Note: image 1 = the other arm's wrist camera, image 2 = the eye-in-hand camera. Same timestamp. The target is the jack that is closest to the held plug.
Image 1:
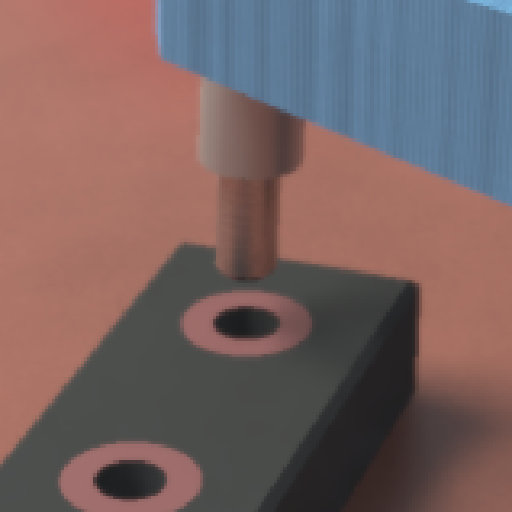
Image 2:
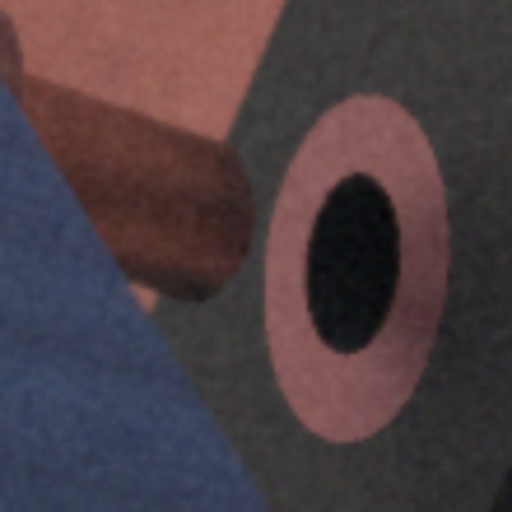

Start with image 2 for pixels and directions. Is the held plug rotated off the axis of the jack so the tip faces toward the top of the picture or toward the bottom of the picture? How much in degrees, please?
down, 2°
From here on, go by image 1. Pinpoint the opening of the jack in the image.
(246, 323)
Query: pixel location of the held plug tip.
(245, 272)
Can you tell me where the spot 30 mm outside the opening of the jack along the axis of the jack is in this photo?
(247, 11)
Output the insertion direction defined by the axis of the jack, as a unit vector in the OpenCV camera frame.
[0.04, 0.84, 0.54]
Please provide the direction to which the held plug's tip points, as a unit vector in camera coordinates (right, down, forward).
[0.00, 0.86, 0.51]
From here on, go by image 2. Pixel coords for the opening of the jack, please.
(352, 262)
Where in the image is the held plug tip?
(223, 227)
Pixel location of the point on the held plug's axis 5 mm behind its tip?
(104, 186)
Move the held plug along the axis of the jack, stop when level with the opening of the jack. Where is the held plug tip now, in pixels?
(350, 265)
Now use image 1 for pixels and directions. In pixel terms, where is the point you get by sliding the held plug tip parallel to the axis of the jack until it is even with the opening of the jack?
(245, 324)
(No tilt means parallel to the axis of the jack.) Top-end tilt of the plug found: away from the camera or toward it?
The top end is tilted 2° away from the camera.
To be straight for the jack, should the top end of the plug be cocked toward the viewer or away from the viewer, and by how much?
Toward the viewer, 2°
